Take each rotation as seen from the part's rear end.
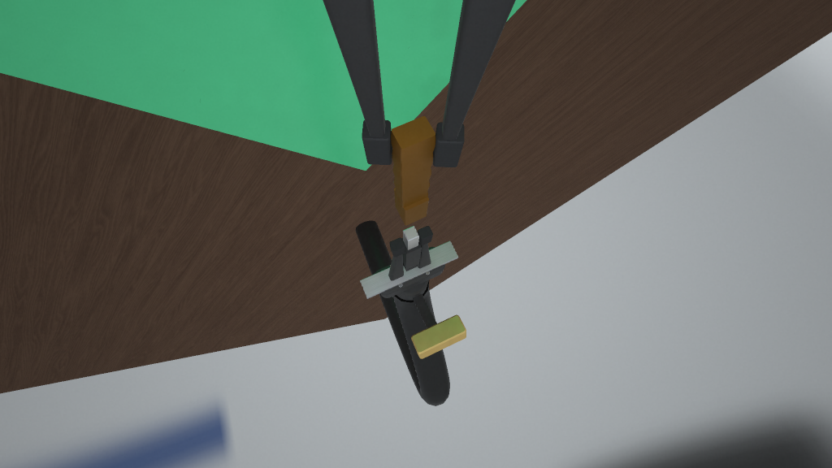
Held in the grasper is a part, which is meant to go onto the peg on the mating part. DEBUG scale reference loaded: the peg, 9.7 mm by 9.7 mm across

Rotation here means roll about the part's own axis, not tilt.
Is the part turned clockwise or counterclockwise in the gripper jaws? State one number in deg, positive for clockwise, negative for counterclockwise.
-28

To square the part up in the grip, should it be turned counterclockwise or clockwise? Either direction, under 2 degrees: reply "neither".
clockwise
